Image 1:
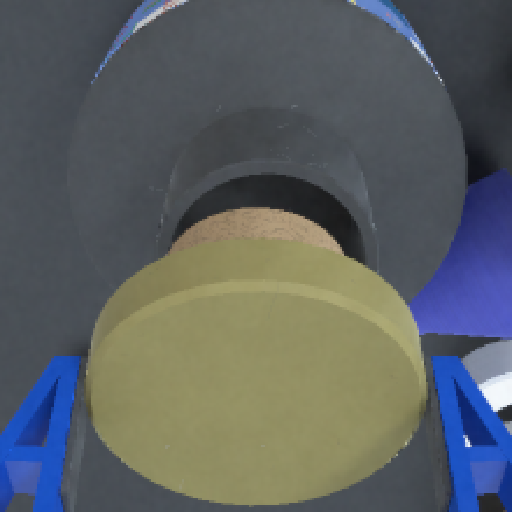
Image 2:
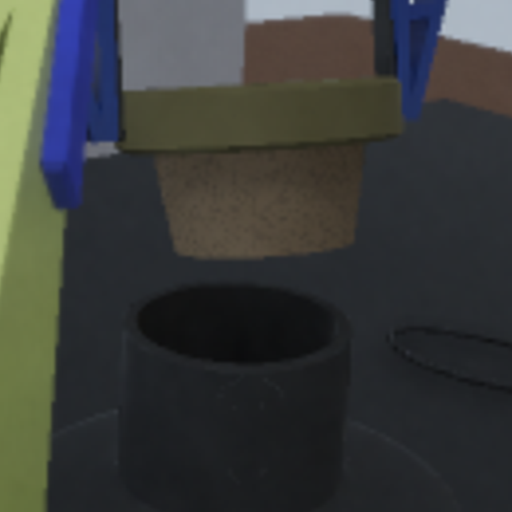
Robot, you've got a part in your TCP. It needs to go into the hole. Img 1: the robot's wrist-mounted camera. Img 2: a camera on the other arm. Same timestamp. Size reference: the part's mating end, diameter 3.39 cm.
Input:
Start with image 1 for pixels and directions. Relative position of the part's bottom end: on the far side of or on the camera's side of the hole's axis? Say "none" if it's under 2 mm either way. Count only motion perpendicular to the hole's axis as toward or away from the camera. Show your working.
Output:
Image 1: leading end at (255, 281), hole at (267, 265)
Image 2: leading end at (264, 245), hole at (238, 321)
Let g be the gap along the axis, d the offset away from image 1's camera, and s the offset to the right in image 1
s ≈ -1.8 mm
In image 1 it looks 2.5 mm out along the axis: 0.46 g + 0.89 d + 0.01 s = 2.5
In image 2 it looks 12.5 mm out along the axis: 0.92 g + 0.35 d - 0.15 s = 12.5
Solving: g = 15.2 mm, d = -5.0 mm
Answer: Camera's side
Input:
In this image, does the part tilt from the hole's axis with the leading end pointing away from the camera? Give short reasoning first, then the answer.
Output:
If it were straight, the part would be seen about 29° from end-on
It's seen about 42° from end-on
Its rear end leans 42 - 29 = 13° away from the camera, so its leading end points towards the camera
Answer: No
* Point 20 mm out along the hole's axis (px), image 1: (267, 325)
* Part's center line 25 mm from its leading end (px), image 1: (255, 403)
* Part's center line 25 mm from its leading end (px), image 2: (256, 93)
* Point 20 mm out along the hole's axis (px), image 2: (244, 208)
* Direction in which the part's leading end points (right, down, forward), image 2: [0.05, 1.00, 0.00]
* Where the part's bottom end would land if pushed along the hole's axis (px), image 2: (260, 331)
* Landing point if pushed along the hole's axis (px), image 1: (256, 238)
